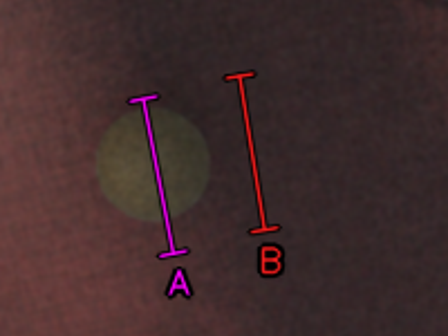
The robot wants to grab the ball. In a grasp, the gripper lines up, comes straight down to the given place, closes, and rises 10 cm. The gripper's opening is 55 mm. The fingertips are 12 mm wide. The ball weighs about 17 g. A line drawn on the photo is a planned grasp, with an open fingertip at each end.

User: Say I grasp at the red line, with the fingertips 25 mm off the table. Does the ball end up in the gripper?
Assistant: No.
